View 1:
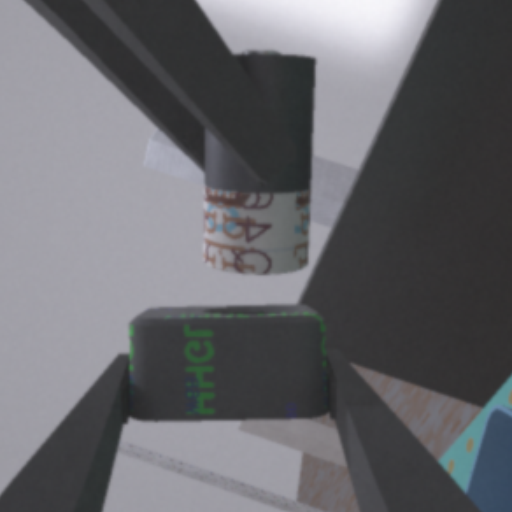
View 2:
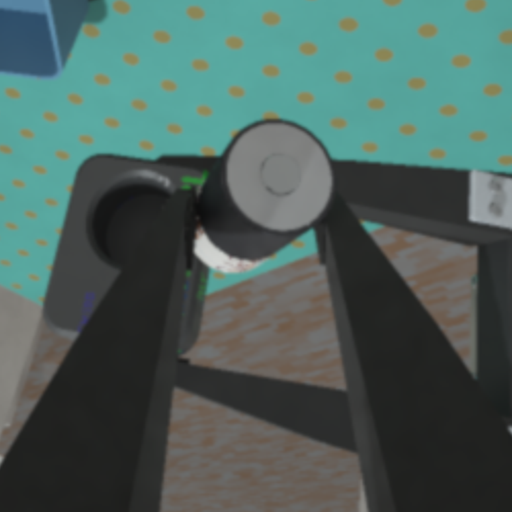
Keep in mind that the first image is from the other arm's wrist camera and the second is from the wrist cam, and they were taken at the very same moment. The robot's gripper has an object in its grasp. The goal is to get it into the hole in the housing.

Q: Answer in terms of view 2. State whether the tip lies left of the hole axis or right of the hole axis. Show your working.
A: Tip at [232, 223], hole at [135, 219]
Gap along the axis ≈ 14.2 mm
Pushed straight in, it lands at [234, 233]
Its miss has a component of 98.9 px right
Scale that way ≈ 3.41 px/mm
Offset = 98.9 / 3.41 = 29.0 mm
Final answer: right

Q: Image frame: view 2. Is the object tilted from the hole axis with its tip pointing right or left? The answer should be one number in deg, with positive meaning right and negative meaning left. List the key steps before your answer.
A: Tip at [232, 223]
50 mm back along its center line: [279, 175]
If it were straight, that would be at [222, 175]
The difference has a component of 57.0 px right
At about 4.64 px/mm, that's 57.0 / 4.64 = 12.3 mm
Its back end leans asin(12.3 / 50) = 14° that way, so its tip points left
Final answer: -14

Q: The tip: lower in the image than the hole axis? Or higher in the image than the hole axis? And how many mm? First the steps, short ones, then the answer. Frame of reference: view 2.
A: Tip at [232, 223], hole at [135, 219]
Gap along the axis ≈ 14.2 mm
Pushed straight in, it lands at [234, 233]
Its miss has a component of 14.9 px down in the image
Scale that way ≈ 3.48 px/mm
Offset = 14.9 / 3.48 = 4.3 mm
Final answer: lower, 4.3 mm
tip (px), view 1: [255, 261]
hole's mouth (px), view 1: [252, 310]
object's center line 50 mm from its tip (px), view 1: [261, 56]
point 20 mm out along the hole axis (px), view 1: [251, 241]
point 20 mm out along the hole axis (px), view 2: [124, 203]
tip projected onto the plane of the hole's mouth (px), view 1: [257, 319]
